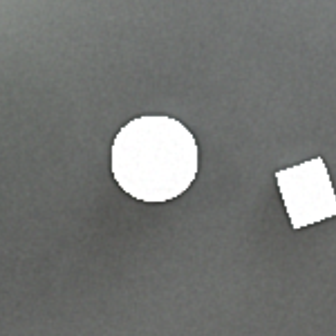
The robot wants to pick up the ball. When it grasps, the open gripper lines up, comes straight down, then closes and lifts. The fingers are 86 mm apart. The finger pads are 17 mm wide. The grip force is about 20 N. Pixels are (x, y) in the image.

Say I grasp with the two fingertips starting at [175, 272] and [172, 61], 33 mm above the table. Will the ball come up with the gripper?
No
